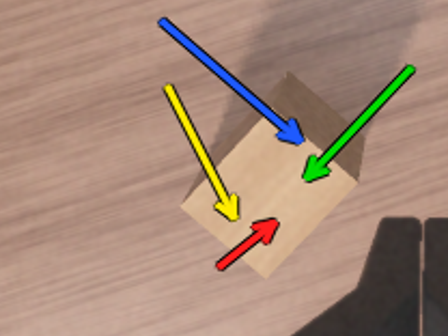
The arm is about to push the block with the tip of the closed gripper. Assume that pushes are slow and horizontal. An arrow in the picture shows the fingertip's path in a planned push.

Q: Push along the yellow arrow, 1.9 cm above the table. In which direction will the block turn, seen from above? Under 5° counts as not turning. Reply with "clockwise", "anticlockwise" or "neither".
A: anticlockwise
